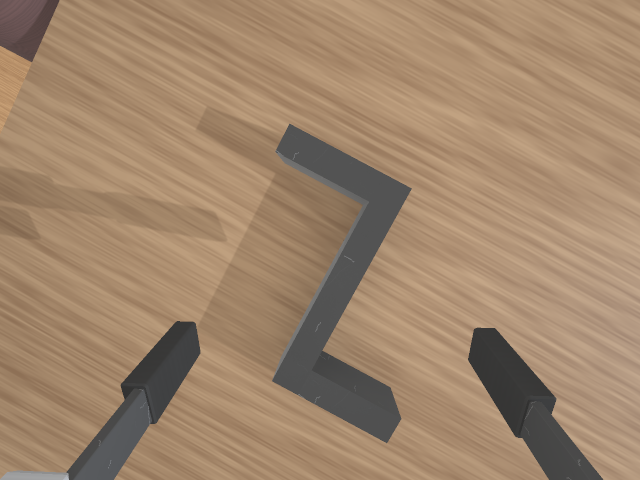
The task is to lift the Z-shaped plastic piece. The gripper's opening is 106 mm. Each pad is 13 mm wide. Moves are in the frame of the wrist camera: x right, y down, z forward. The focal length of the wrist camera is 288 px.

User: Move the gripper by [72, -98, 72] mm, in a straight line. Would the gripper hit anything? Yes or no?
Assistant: Yes

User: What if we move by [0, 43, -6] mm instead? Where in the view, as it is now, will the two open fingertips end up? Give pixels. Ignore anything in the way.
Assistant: [192, 455] and [479, 468]

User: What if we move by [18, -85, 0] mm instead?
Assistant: [243, 124] and [517, 122]

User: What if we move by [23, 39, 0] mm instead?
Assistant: [255, 435] and [529, 445]

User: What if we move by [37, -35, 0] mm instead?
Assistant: [291, 249] and [566, 252]
